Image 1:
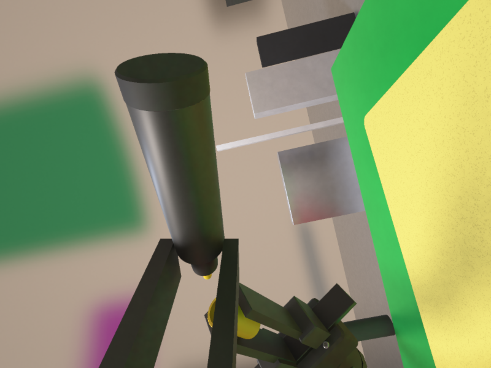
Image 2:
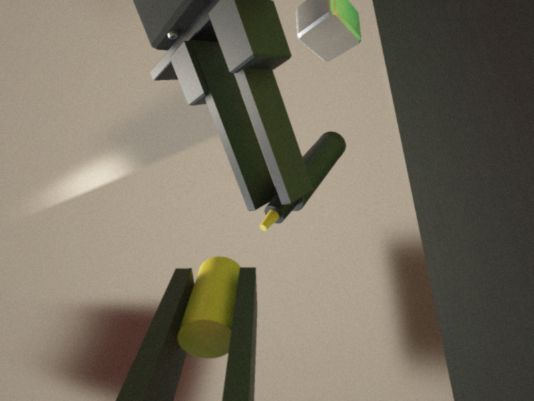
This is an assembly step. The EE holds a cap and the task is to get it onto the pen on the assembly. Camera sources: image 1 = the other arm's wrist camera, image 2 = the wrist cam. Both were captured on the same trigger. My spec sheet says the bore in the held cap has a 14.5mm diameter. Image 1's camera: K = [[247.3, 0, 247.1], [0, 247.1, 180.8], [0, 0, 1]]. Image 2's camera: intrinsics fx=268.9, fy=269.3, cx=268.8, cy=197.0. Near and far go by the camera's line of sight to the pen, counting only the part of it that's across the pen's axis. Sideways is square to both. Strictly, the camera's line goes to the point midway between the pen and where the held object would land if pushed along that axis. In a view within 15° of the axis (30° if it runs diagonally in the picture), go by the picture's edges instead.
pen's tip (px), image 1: [207, 275]
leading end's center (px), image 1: [219, 310]
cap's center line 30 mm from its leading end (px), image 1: [248, 322]
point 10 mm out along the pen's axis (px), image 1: [209, 285]
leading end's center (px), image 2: [221, 273]
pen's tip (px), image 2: [263, 227]
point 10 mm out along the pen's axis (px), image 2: [252, 240]
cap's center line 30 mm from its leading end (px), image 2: [206, 338]
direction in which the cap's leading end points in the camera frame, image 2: [-0.01, -0.43, 0.90]
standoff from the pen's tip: 34.5 mm
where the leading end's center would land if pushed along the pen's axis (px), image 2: [264, 222]
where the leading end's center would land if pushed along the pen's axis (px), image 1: [213, 282]
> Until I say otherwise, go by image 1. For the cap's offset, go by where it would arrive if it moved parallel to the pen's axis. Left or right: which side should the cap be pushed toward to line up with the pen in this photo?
left
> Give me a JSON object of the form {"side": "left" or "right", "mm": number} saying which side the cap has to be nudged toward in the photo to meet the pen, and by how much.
{"side": "left", "mm": 2.3}
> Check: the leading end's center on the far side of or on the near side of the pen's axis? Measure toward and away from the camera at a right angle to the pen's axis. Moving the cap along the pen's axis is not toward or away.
near side
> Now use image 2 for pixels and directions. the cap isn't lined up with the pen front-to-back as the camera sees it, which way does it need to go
back, away from the camera
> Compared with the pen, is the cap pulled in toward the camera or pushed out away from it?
Pulled in
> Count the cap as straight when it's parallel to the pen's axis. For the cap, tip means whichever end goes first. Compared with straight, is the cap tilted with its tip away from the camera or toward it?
It's tilted with its tip away from the camera.
